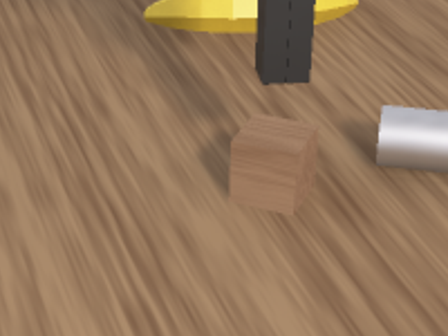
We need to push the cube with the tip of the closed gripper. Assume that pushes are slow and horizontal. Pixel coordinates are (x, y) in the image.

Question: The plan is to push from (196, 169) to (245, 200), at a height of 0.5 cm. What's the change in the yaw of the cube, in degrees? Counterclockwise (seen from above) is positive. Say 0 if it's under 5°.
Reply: 44
